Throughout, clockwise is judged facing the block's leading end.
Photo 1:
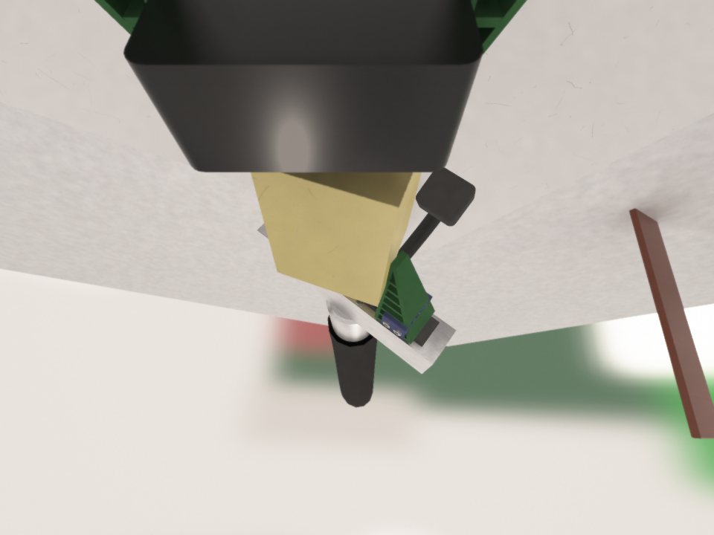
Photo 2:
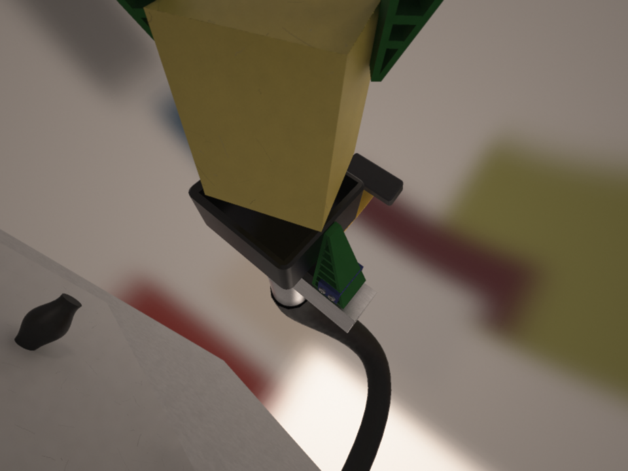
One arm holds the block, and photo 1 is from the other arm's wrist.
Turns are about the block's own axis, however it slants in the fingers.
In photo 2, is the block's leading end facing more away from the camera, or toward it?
away
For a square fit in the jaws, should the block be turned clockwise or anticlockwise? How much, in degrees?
clockwise, 18°
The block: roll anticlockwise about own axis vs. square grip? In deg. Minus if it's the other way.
18
